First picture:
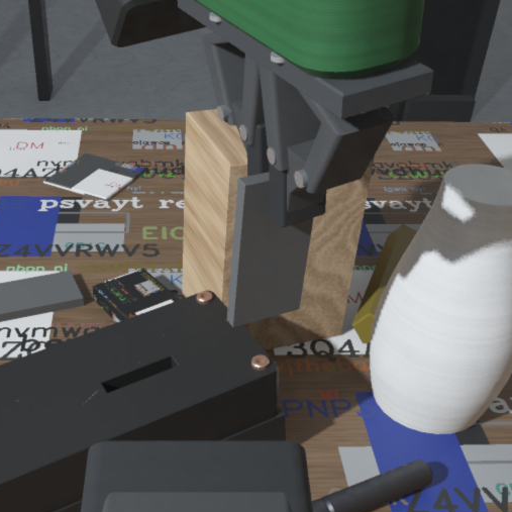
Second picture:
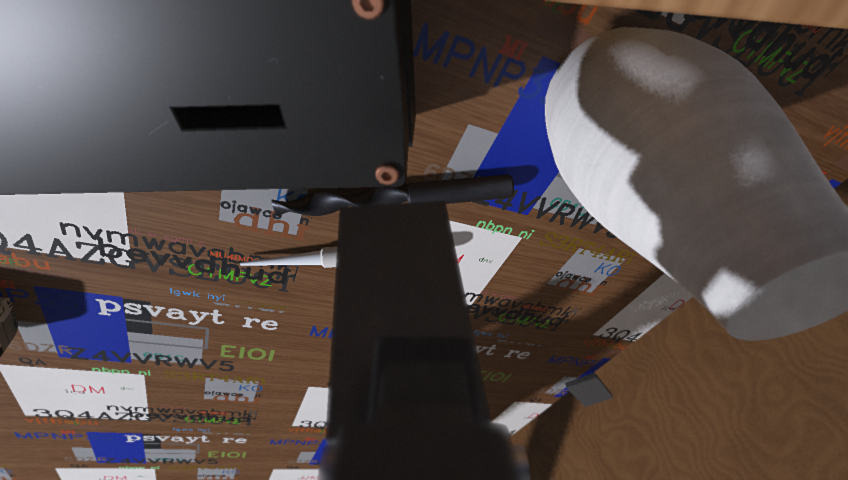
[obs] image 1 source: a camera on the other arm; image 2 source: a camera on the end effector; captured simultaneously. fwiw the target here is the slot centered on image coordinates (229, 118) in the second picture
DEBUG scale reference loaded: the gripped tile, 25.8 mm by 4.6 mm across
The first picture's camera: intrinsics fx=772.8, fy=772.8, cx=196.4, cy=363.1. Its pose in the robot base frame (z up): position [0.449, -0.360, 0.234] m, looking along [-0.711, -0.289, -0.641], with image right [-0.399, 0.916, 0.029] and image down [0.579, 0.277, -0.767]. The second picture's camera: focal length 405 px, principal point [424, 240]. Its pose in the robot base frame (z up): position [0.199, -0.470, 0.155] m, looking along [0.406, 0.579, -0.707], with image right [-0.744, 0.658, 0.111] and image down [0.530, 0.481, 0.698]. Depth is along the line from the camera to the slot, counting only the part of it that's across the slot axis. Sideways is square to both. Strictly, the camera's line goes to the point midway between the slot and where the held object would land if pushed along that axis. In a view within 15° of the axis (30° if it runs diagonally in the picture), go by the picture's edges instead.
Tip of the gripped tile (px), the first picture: [263, 314]
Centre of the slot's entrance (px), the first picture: [139, 373]
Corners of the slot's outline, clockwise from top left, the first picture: [101, 381], [170, 355], [177, 364], [107, 392]
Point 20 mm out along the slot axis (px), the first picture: [132, 330]
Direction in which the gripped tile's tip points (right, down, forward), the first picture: [-0.04, 0.74, 0.67]
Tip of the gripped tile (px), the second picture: [393, 210]
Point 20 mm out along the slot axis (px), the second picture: [199, 162]
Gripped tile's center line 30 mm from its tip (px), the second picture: [400, 312]
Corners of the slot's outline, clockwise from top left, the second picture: [171, 108], [278, 105], [285, 127], [182, 129]
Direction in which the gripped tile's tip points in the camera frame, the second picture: [-0.10, -0.72, 0.68]
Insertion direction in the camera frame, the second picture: [0.00, -0.70, 0.71]
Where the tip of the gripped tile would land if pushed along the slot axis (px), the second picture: [397, 164]
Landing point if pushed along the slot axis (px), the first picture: [264, 357]
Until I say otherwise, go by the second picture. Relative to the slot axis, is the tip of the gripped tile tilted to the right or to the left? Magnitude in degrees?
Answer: Left, 6°
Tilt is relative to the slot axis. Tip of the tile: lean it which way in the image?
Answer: Right
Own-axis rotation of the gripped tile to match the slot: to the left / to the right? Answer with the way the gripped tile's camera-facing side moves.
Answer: Left
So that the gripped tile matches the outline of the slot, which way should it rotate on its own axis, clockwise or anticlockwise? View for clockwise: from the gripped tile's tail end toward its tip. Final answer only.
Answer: Anticlockwise
